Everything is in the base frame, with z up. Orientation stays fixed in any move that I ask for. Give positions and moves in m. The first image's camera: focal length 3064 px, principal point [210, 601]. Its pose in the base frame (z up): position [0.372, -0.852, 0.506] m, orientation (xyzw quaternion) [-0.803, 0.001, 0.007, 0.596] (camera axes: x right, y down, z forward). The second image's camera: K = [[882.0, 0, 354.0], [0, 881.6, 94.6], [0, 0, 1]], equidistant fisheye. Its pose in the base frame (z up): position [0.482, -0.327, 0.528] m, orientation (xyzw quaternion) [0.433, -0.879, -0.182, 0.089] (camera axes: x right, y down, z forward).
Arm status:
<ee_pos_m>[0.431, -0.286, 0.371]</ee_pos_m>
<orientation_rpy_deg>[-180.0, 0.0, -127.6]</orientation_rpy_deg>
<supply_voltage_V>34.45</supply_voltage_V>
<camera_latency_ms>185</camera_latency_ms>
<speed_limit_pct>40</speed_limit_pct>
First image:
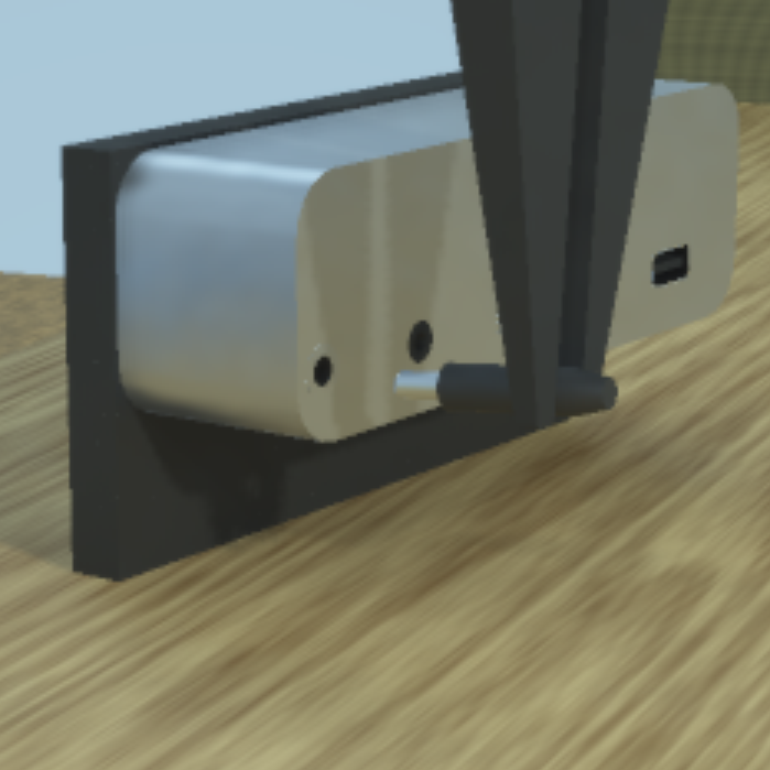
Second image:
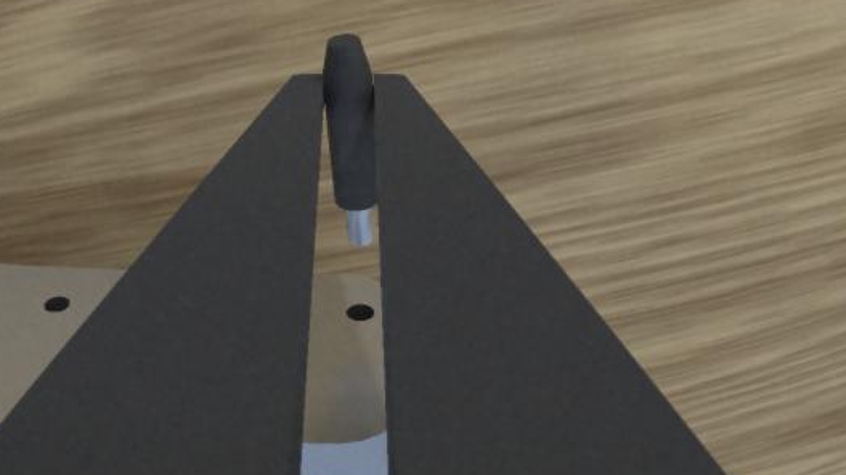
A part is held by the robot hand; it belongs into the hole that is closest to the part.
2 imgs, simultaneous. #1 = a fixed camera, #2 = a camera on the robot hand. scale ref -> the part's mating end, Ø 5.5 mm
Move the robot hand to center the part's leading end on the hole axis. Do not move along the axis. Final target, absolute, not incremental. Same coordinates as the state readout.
[0.431, -0.286, 0.371]
